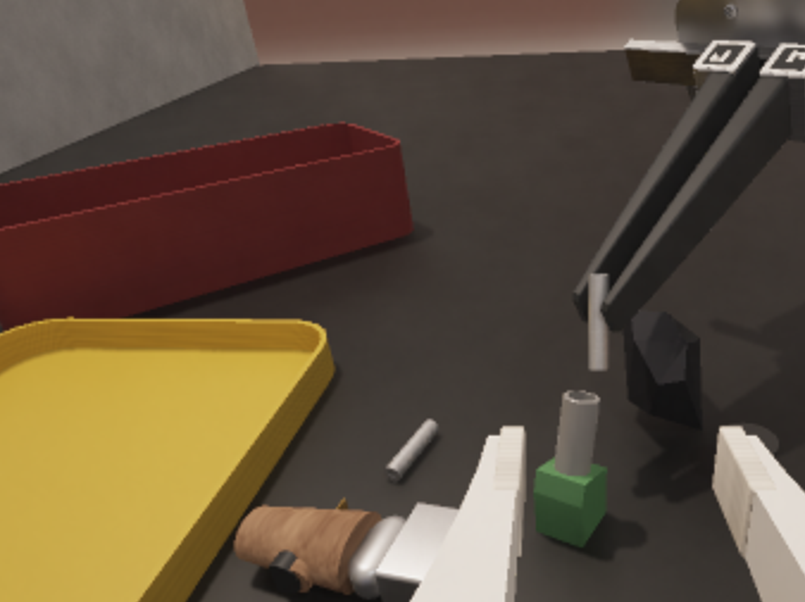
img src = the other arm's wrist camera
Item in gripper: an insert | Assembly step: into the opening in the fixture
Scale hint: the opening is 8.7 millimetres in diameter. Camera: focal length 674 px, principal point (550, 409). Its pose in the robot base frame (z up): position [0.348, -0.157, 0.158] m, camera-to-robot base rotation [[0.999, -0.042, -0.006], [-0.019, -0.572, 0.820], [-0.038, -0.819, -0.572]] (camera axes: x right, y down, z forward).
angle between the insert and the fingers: 46°
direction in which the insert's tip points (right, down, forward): [0.01, 0.98, 0.21]
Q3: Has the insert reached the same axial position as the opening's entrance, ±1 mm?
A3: no
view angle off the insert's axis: 81°
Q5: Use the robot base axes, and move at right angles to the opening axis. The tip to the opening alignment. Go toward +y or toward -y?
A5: -y
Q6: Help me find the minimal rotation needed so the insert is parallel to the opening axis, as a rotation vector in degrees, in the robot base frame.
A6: [7, 6, -3]
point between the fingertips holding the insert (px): (593, 316)
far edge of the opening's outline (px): (582, 392)
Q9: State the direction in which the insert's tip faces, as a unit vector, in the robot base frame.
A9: [-0.03, -0.38, -0.92]
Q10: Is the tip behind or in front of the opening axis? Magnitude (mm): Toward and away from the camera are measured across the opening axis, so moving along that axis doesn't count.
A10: Hard to tell from this view: probably between 10.0 mm behind and 21.0 mm behind. I'd look again from closer, or from another side.
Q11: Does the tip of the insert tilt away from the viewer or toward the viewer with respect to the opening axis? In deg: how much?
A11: toward, 6°
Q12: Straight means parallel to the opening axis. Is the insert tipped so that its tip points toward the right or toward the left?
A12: Its tip points toward the right.
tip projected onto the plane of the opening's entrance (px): (596, 380)
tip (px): (598, 368)
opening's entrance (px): (581, 396)
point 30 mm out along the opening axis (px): (595, 297)
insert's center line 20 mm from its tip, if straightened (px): (606, 308)
